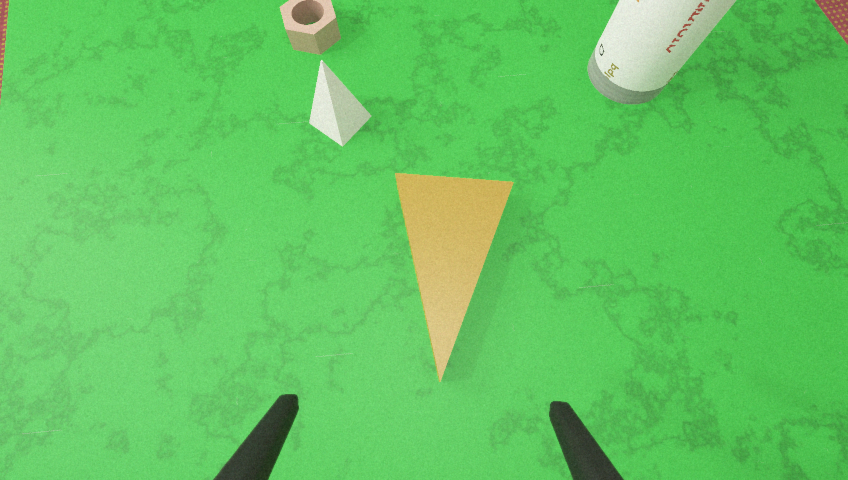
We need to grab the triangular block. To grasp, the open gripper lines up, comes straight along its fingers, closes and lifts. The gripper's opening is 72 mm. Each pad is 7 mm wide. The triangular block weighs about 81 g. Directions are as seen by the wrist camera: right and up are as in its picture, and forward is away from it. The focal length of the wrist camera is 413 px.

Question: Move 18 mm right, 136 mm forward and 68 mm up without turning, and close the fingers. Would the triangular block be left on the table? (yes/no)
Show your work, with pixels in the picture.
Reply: Open fingertips: (395, 206) and (511, 209)
Their height above the table: 24 mm
Way in: clear.
Between the pads: nothing. They close 5 mm short of it.
Answer: yes

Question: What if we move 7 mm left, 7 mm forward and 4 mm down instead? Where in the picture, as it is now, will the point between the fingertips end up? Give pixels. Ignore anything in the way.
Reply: (399, 409)
